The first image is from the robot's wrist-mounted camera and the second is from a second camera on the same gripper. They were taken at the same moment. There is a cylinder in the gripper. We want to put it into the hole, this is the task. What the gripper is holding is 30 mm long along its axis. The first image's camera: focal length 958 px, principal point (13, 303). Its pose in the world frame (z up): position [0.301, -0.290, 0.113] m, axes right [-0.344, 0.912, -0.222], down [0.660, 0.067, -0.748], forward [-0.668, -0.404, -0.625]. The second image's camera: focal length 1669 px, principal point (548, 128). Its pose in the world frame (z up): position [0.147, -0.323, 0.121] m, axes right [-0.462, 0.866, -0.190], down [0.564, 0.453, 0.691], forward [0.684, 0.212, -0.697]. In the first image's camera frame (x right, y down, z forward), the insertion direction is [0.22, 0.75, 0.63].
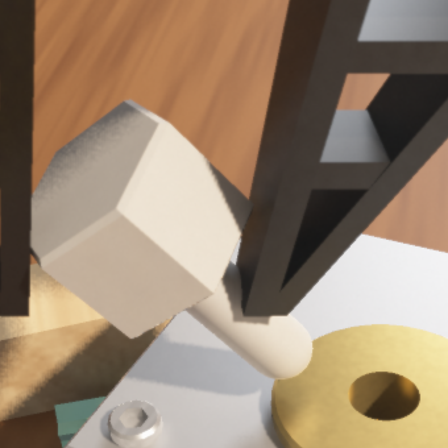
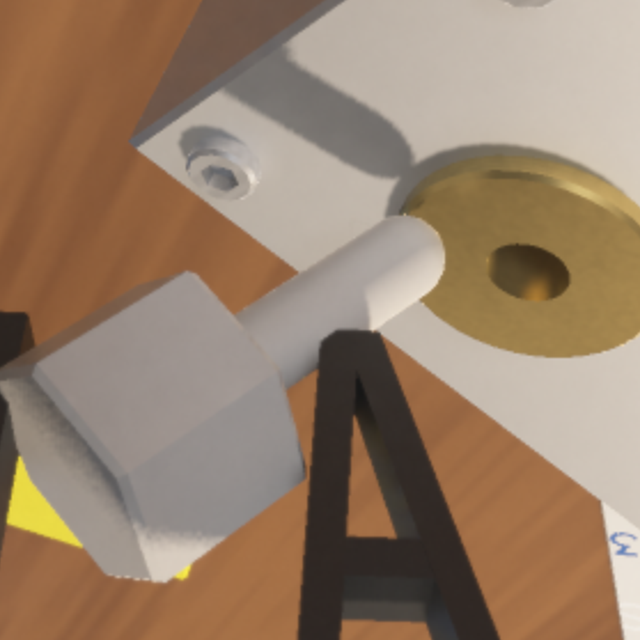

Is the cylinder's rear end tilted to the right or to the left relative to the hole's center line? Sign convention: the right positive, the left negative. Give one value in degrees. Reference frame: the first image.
-32

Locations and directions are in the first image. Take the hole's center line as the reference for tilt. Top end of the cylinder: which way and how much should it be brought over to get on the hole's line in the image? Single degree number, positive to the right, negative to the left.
32°

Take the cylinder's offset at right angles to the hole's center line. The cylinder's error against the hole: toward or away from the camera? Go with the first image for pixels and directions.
Away

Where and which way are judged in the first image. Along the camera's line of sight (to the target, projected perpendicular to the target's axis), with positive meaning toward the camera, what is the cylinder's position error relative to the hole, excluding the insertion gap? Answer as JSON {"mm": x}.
{"mm": -2}
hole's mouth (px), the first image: (383, 395)
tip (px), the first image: (297, 363)
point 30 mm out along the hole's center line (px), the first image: (391, 111)
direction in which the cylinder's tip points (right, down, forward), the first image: [0.72, 0.54, 0.44]
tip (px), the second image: (432, 237)
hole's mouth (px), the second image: (527, 272)
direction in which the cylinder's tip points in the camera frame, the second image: [0.69, -0.45, 0.57]
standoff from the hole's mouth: 2 mm
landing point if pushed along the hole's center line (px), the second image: (439, 216)
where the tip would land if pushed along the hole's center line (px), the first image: (298, 378)

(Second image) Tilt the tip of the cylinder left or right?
Left
